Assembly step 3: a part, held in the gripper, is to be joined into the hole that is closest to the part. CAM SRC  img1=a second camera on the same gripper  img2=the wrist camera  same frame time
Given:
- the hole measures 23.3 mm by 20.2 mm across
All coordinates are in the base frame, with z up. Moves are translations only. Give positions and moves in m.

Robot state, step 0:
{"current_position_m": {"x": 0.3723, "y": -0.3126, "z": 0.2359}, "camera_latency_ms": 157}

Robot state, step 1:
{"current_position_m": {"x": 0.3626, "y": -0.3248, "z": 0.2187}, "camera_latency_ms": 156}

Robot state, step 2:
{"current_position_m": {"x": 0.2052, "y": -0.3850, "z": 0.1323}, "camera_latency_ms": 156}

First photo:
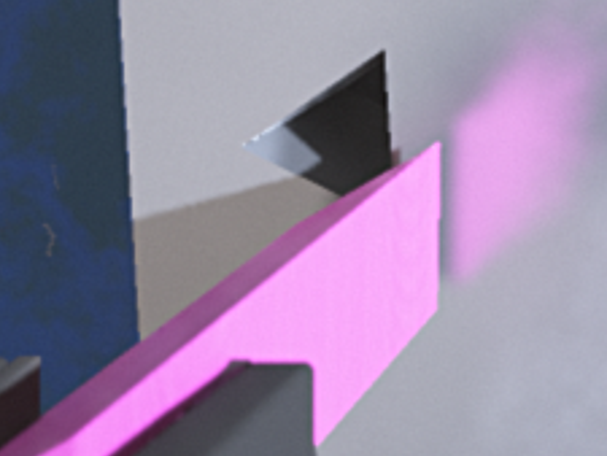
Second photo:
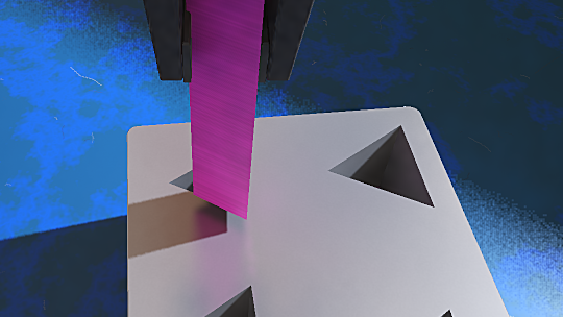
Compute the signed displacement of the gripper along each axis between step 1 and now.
{"x": -0.1574, "y": -0.0602, "z": -0.0864}
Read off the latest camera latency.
156 ms
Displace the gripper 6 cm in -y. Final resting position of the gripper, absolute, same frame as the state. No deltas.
{"x": 0.2052, "y": -0.4450, "z": 0.1323}
